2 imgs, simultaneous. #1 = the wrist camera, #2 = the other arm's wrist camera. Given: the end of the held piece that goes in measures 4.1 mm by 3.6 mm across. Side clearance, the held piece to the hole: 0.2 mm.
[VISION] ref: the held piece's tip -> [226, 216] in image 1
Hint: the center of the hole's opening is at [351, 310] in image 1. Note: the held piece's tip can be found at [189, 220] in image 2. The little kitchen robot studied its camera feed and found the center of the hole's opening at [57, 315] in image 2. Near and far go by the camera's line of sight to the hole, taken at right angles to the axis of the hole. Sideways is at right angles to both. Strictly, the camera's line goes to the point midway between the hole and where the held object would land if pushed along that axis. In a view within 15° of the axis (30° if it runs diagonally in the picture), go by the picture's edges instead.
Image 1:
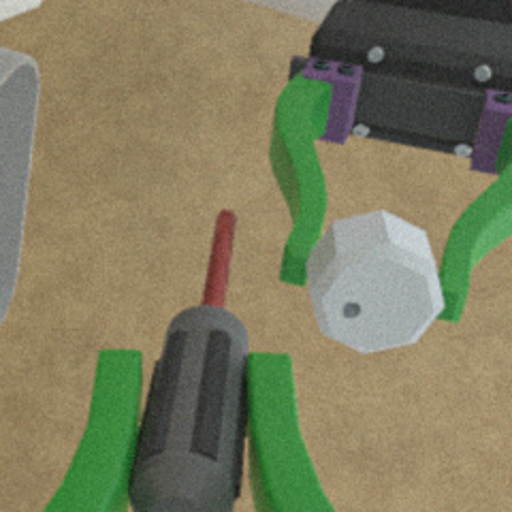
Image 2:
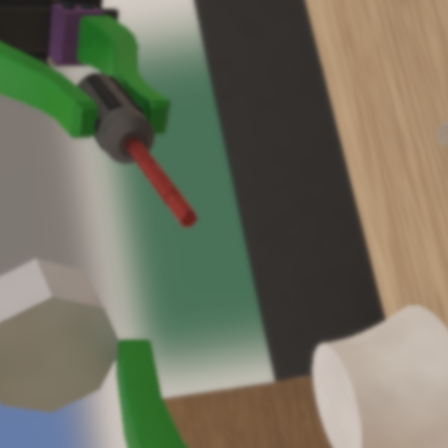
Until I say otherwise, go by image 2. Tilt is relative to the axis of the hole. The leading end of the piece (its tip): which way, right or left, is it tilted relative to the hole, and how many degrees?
Left, 3°
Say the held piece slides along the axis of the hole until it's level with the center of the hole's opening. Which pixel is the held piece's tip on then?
[190, 221]
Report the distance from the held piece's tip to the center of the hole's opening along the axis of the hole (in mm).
0.5 mm
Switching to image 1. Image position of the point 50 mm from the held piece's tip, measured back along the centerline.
[203, 363]
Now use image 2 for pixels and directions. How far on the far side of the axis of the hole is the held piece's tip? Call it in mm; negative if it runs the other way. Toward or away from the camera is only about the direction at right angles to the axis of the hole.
-2.8
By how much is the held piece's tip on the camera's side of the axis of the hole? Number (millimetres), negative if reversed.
2.8
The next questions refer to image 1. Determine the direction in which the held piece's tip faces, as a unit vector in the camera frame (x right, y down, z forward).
[0.13, -0.49, 0.86]
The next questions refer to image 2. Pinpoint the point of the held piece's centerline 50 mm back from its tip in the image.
[123, 131]
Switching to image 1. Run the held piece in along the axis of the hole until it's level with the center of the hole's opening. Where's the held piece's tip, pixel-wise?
[226, 215]
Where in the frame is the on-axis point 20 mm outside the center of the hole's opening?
[360, 368]
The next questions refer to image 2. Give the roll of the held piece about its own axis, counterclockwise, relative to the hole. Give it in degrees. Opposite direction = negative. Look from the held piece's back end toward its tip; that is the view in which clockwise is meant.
4
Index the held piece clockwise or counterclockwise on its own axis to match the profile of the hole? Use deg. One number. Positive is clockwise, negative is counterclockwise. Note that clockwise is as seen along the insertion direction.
4
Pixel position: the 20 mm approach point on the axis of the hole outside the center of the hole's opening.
[36, 267]
